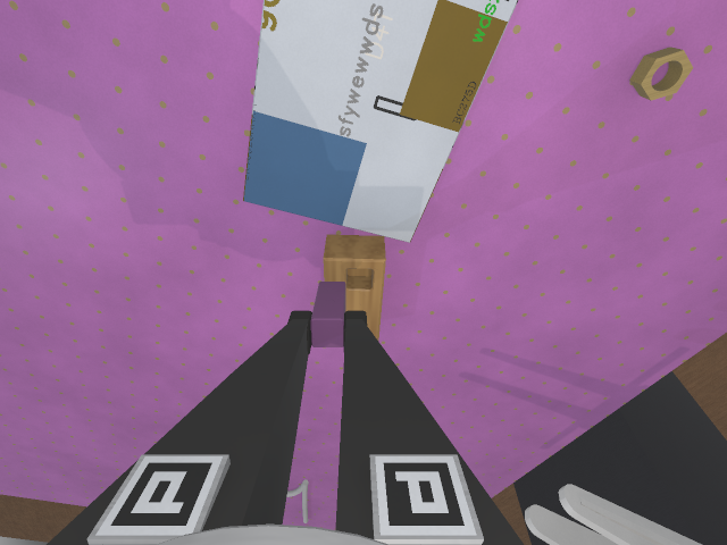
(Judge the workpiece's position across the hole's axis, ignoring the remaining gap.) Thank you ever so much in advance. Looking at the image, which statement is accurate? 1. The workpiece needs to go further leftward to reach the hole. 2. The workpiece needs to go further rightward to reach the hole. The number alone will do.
2
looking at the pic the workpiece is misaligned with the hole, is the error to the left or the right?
to the left
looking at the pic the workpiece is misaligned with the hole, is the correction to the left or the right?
to the right
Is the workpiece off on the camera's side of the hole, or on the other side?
the other side
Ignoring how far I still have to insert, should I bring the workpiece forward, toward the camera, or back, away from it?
I should bring it forward.
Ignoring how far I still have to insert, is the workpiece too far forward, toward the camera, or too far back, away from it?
It's too far back.
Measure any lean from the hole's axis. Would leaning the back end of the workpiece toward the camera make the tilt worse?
Yes
